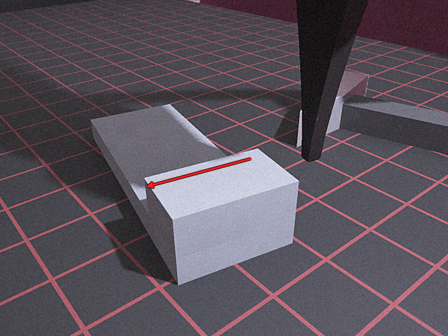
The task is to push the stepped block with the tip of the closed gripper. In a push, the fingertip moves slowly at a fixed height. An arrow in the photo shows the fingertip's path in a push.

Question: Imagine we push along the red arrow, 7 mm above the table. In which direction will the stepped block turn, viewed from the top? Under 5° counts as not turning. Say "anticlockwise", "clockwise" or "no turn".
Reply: anticlockwise
